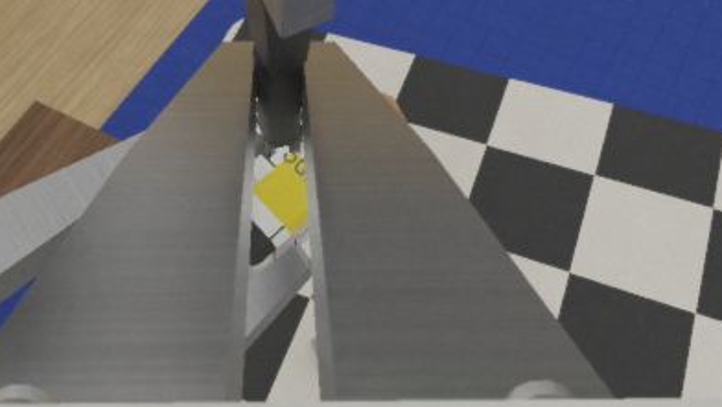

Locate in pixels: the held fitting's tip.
[279, 141]
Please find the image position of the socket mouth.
[252, 151]
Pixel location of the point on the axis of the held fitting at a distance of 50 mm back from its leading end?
[278, 34]
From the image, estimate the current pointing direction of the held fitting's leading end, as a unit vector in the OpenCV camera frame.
[0.00, 0.44, 0.90]
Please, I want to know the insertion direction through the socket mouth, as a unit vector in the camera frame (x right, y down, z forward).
[0.00, 0.44, 0.90]
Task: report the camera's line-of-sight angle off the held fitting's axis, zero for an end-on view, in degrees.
19°
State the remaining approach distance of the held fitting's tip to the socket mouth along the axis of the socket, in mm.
16.0 mm
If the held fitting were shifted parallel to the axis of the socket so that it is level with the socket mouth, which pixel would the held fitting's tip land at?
[279, 165]
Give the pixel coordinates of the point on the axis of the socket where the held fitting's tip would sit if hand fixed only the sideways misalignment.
[250, 126]
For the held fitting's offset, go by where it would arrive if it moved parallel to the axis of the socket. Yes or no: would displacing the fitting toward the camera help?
No
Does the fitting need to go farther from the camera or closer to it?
Farther from the camera, by 3.7 mm.
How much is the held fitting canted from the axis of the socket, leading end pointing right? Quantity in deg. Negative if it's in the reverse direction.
0
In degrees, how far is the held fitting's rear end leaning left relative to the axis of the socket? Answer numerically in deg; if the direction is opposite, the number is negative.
0
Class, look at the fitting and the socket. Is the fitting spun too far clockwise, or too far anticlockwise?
clockwise
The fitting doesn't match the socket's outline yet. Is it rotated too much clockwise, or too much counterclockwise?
It's rotated too much clockwise.
